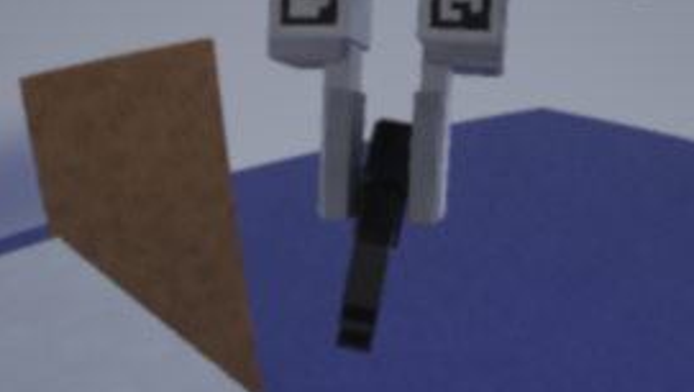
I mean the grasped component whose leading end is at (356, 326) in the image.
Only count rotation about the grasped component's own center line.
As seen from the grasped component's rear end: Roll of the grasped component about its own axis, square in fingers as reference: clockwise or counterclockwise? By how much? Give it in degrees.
11.1° counterclockwise
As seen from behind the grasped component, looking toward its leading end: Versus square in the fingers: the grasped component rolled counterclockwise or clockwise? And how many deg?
11.1° counterclockwise
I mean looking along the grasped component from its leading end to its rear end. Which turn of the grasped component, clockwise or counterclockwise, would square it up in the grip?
Counterclockwise
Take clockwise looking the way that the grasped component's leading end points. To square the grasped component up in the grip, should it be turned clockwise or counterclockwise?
Clockwise
